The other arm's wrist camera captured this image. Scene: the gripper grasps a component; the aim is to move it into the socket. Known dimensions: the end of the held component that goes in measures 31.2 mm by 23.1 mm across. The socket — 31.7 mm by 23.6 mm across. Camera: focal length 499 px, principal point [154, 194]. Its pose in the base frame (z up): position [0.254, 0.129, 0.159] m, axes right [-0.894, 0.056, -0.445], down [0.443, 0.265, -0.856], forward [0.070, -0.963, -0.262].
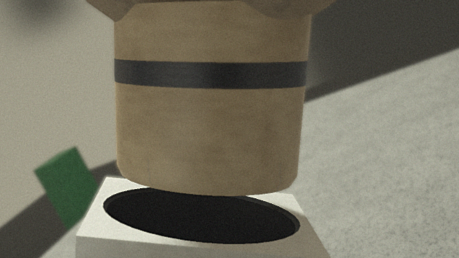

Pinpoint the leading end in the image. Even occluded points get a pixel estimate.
[203, 175]

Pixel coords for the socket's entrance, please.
[200, 211]

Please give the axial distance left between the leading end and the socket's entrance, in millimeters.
5.3 mm

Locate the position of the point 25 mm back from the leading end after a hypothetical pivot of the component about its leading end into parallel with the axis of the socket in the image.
[220, 21]

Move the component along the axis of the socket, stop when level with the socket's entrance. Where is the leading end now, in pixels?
[199, 204]

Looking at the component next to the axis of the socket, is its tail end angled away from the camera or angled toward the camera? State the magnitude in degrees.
Away, 2 degrees

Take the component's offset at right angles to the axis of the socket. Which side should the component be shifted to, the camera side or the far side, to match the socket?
The camera side, 3.6 mm.

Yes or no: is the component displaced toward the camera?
No

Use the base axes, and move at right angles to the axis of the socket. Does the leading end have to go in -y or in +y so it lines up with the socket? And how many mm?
+y, 3.6 mm

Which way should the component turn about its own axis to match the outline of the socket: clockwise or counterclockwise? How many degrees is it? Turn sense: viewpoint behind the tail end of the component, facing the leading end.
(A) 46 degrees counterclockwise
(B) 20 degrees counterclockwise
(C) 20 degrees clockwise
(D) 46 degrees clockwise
B

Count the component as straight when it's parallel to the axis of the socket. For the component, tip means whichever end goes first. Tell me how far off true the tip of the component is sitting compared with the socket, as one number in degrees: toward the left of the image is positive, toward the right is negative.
-5°

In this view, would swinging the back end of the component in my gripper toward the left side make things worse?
Yes

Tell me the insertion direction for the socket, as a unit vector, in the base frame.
[0.51, -0.07, -0.86]

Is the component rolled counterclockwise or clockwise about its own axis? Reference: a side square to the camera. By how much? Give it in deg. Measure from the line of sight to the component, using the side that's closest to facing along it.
Clockwise, 18 degrees

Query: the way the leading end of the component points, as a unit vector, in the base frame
[0.45, -0.03, -0.89]

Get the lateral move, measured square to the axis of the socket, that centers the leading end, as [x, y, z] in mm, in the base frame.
[0.5, 3.6, 0.0]

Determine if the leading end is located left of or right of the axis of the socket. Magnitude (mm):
Left, 0.3 mm

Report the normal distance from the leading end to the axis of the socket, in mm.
3.6 mm
